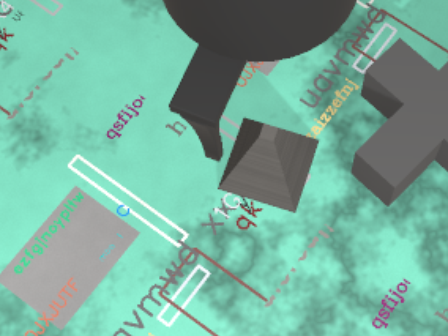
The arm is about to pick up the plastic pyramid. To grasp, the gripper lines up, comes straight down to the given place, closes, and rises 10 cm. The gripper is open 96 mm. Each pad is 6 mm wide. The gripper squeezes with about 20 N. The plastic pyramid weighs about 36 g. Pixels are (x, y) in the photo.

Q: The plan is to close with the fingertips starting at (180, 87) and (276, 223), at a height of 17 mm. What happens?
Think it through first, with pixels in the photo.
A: Way in: clear.
The fingers overlap it by 12 mm from their tips.
They meet a corner or a slope.
That's too steep for friction to hold.
Answer: It slips out as the fingers close.
